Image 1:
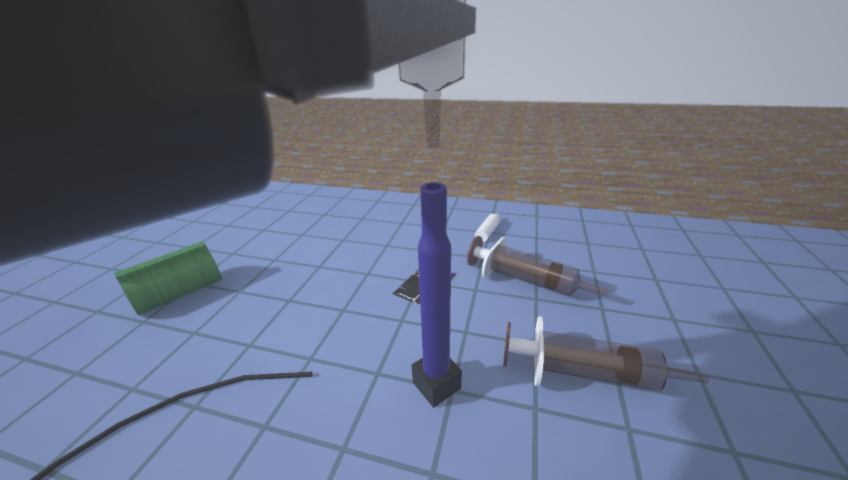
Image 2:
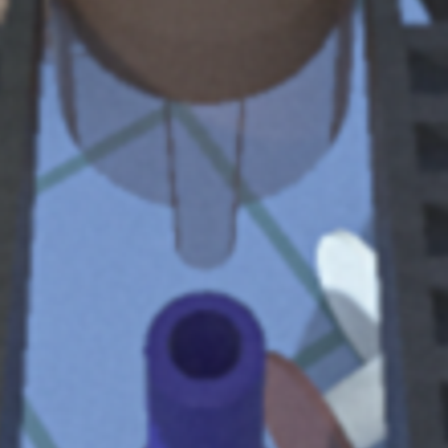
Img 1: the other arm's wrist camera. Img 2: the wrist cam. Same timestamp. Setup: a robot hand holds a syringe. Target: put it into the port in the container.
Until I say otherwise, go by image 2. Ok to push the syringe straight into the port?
Yes. It's lined up and straight, so push it straight in.
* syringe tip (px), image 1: [433, 146]
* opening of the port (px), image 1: [433, 186]
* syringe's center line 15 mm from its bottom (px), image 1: [432, 93]
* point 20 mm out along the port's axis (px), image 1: [432, 123]
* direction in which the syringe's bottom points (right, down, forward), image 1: [0.03, 0.85, 0.52]
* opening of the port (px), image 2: [205, 344]
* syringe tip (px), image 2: [205, 242]
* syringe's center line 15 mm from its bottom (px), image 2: [204, 114]
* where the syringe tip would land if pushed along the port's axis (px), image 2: [205, 343]
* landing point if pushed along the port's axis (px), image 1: [433, 186]
